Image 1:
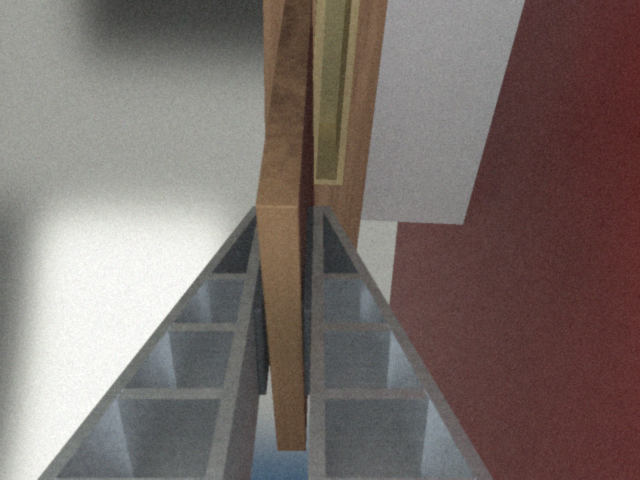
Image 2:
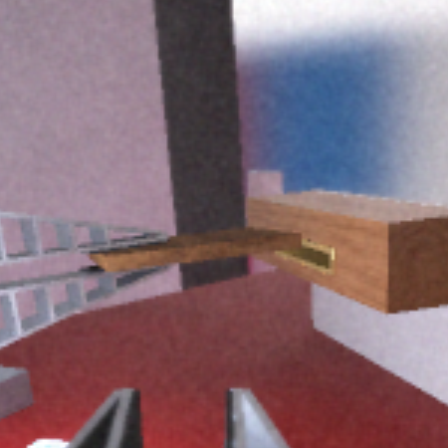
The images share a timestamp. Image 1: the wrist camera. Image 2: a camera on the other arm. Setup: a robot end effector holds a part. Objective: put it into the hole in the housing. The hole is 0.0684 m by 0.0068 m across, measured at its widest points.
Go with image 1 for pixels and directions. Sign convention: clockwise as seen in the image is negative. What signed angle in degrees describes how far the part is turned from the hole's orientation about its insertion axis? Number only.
3

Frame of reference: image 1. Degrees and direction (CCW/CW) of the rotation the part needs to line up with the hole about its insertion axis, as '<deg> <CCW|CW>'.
3 CW

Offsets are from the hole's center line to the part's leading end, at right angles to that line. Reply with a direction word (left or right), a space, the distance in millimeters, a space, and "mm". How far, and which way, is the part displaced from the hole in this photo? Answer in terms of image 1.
left 8 mm
